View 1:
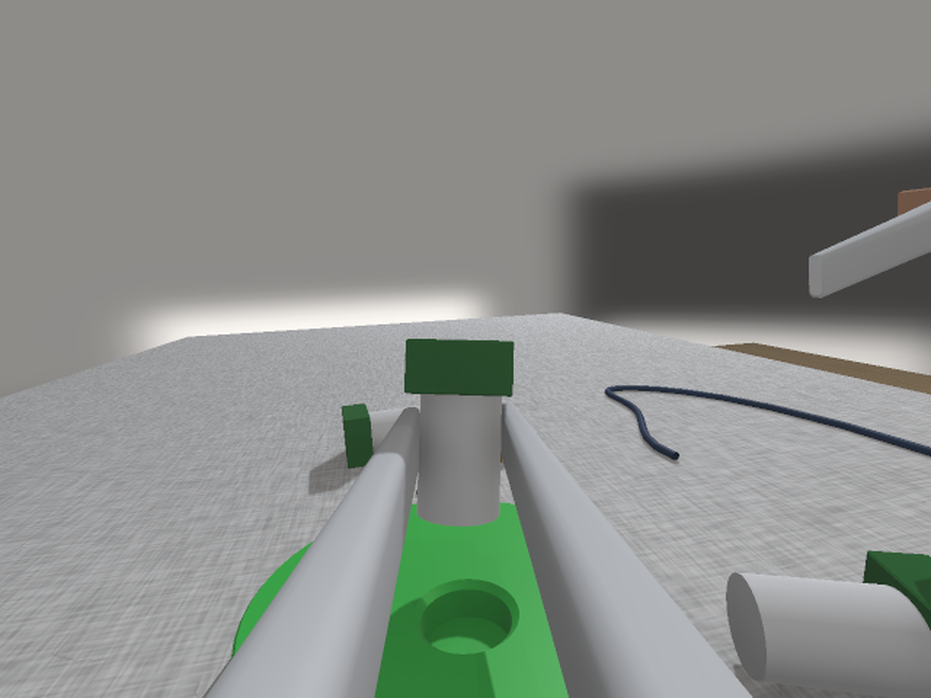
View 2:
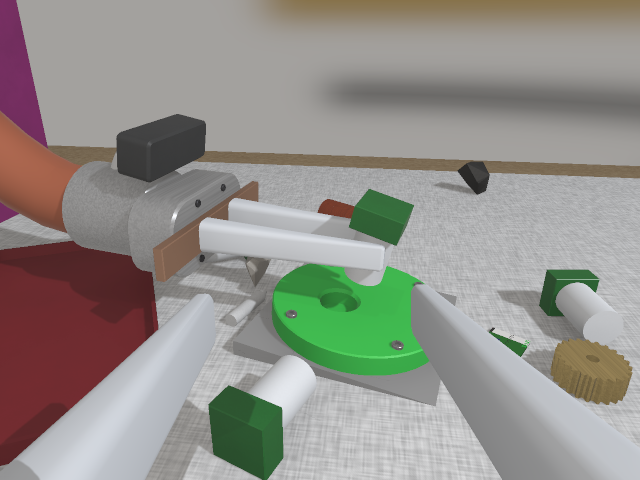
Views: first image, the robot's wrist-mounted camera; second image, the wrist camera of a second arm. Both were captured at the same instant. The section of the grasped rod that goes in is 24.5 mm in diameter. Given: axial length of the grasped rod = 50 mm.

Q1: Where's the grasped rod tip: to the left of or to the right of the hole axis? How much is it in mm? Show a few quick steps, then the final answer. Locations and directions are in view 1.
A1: Leading end at (458, 512), hole at (466, 612)
Gap along the axis ≈ 22.0 mm
Pushed straight in, it lands at (461, 581)
Its miss has a component of 3.9 px to the left
Scale that way ≈ 3.48 px/mm
Offset = 3.9 / 3.48 = 1.1 mm
So: 1.1 mm left
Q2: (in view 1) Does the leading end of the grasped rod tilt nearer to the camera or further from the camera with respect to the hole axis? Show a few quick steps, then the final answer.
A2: If it were straight, the grasped rod would be seen about 64° from end-on
It's seen about 73° from end-on
Its tail end leans 73 - 64 = 9° further from the camera, so its leading end points nearer to the camera
So: Nearer
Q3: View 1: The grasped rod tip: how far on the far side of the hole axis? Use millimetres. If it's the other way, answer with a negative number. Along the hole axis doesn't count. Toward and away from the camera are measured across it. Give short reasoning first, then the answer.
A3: View 1: leading end at (458, 512), hole at (466, 612)
View 2: leading end at (363, 273), hole at (339, 299)
Let g be the gap along the axis, d the offset away from view 1's camera, and s the offset to the right in view 1
s ≈ -1.1 mm
In view 1 it looks 25.5 mm out along the axis: 0.8 g + 0.6 d = 25.5
In view 2 it looks 13.2 mm across the axis (right is positive): 0.99 d - 0.17 s = 13.2
Solving: g = 22.0 mm, d = 13.1 mm
So: 13.1
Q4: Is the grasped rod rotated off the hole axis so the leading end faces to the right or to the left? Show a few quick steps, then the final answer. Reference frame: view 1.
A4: Leading end at (458, 512)
50 mm back along its center line: (462, 344)
If it were straight, that would be at (451, 345)
The difference has a component of 12.0 px to the right
At about 3.38 px/mm, that's 12.0 / 3.38 = 3.6 mm
Its tail end leans asin(3.6 / 50) = 4° that way, so its leading end points to the left
So: Left
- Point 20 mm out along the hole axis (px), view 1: (463, 542)
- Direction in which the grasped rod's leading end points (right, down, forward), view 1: [-0.03, 1.00, -0.06]
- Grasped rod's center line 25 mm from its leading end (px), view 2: (373, 241)
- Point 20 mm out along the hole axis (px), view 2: (342, 273)
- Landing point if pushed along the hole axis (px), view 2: (358, 303)
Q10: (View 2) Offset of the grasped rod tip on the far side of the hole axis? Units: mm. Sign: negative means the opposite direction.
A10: -0.8
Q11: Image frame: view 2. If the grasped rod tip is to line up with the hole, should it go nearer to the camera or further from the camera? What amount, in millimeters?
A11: 0.8 mm further
